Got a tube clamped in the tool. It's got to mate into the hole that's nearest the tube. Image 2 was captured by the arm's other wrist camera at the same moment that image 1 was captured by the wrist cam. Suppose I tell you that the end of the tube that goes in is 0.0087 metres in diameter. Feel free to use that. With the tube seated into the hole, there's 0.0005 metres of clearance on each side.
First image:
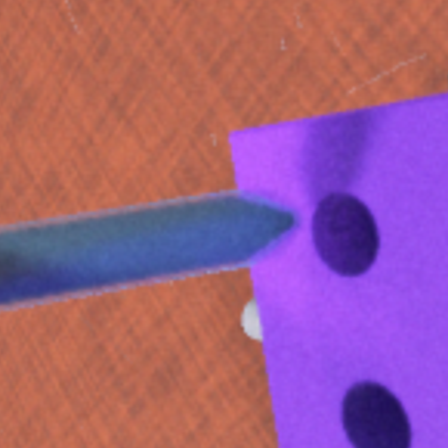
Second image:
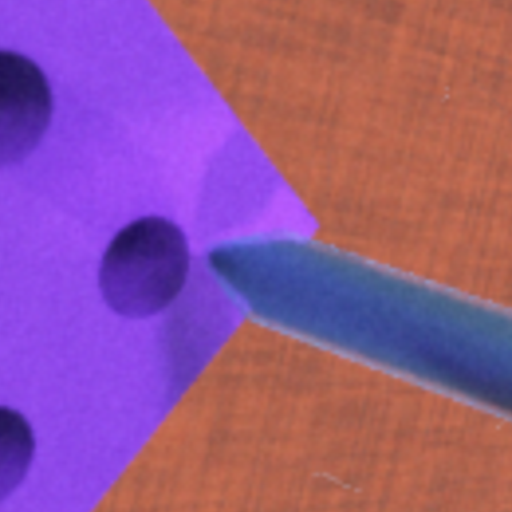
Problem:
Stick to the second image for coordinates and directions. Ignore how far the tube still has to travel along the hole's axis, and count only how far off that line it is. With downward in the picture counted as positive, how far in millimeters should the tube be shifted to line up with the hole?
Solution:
+3.2 mm

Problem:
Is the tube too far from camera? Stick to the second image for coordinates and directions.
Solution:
Yes

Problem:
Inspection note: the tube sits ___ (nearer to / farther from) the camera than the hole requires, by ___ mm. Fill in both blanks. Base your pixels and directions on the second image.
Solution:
Farther from, 3.9 mm
